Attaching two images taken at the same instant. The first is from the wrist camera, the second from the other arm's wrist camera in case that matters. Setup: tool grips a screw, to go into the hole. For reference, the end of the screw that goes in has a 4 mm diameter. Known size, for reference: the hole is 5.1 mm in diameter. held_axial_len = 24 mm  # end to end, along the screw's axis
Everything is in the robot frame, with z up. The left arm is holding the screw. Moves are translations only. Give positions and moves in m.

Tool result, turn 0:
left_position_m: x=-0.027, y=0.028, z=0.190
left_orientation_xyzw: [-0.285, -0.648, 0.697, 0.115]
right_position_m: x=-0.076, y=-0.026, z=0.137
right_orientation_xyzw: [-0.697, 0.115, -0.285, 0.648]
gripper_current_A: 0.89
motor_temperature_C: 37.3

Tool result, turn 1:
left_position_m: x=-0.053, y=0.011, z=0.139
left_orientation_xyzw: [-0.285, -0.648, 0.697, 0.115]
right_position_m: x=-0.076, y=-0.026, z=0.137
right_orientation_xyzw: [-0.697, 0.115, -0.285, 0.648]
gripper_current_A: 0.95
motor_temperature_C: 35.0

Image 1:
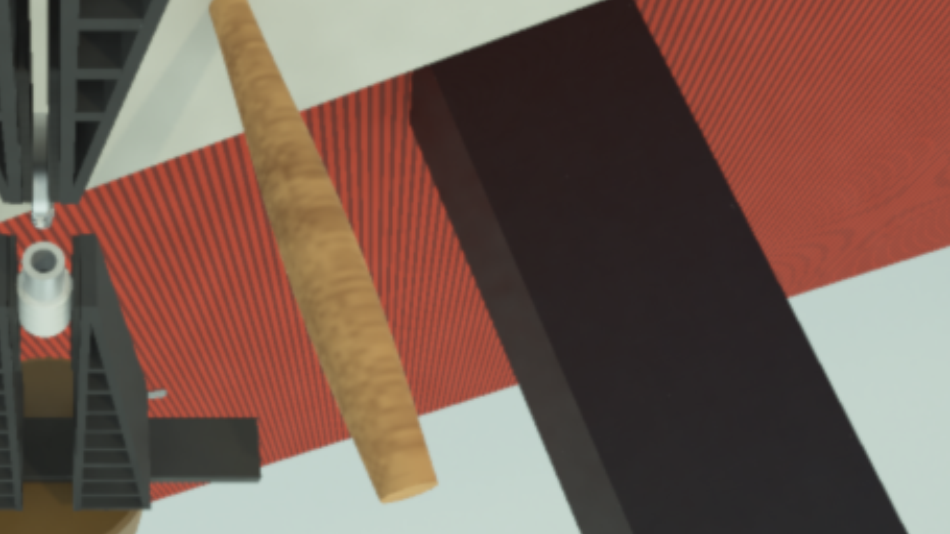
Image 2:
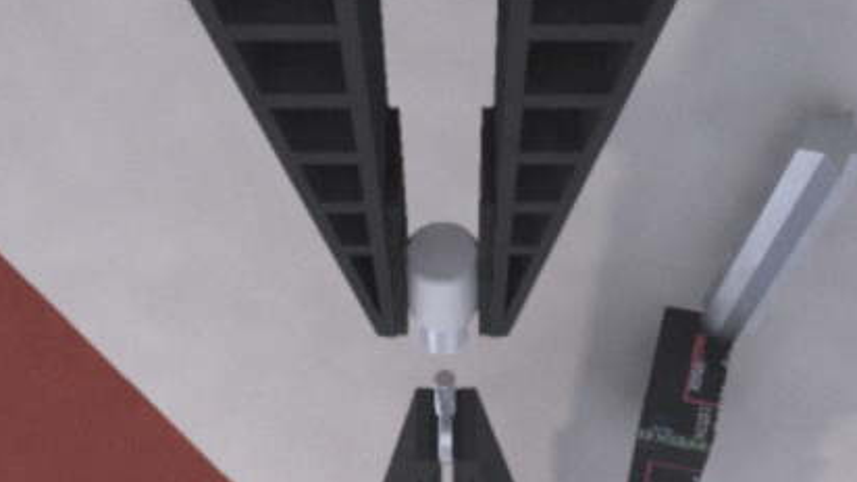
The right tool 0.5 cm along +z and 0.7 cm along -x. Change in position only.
x=-0.007, y=0.000, z=0.005
